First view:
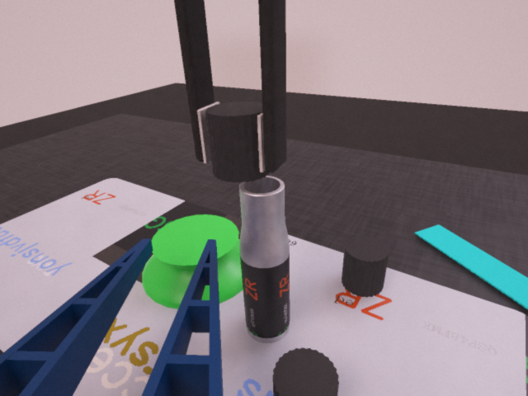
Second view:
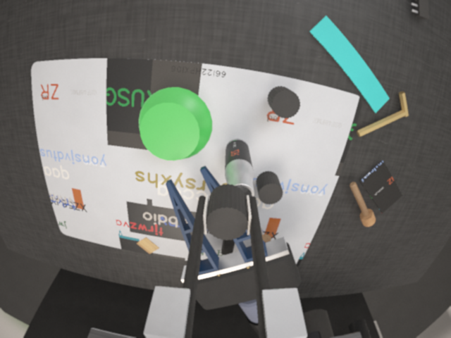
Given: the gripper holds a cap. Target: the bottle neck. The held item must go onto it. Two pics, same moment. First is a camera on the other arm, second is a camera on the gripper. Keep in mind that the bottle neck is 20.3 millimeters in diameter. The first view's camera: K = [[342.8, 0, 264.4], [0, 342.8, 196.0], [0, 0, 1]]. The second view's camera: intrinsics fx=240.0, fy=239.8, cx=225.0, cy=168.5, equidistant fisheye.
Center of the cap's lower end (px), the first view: (242, 170)
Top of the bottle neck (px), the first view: (261, 184)
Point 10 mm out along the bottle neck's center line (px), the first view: (260, 164)
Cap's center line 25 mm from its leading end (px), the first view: (238, 114)
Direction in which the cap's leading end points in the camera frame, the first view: [0.04, 0.89, 0.46]
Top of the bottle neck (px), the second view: (240, 196)
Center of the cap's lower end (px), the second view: (227, 199)
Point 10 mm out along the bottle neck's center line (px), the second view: (241, 203)
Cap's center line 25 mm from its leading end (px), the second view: (226, 221)
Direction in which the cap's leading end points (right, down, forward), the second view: [0.03, -0.44, 0.90]
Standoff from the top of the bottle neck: 5.5 mm
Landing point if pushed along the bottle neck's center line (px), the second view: (227, 195)
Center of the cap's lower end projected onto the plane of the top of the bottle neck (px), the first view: (243, 181)
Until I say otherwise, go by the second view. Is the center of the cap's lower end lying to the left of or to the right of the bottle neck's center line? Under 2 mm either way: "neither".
Left
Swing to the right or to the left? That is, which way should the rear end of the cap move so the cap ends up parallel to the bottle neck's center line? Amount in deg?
Right, 1°
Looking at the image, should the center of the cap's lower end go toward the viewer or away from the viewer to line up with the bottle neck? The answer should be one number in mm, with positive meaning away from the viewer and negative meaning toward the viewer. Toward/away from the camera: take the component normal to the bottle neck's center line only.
0.7
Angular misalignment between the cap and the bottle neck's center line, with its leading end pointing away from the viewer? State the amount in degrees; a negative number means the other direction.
1
